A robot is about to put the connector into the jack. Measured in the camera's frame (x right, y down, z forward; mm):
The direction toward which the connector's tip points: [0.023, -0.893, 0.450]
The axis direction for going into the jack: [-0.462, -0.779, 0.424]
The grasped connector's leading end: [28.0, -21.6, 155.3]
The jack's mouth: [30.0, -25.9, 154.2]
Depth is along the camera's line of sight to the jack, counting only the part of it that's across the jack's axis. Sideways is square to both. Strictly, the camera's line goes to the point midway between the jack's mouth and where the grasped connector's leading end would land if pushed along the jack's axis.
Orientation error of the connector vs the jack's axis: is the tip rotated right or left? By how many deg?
25.9° right
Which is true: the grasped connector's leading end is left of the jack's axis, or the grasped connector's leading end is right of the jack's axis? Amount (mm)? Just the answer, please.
4.3 mm left
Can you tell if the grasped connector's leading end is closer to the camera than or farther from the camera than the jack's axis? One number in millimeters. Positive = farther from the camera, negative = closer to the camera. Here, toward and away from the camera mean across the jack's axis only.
1.0
